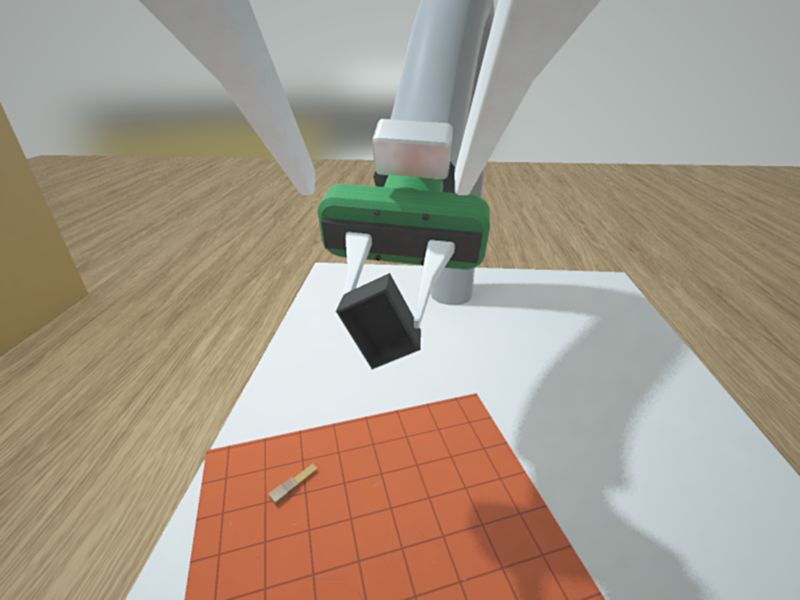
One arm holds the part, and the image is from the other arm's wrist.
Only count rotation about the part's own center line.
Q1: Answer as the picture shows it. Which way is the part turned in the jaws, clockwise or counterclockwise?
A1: Counterclockwise

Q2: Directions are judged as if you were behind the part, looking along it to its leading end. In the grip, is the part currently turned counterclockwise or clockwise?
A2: Clockwise

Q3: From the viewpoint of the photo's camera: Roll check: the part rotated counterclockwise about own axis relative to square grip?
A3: Yes

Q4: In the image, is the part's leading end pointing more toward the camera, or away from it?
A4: Toward
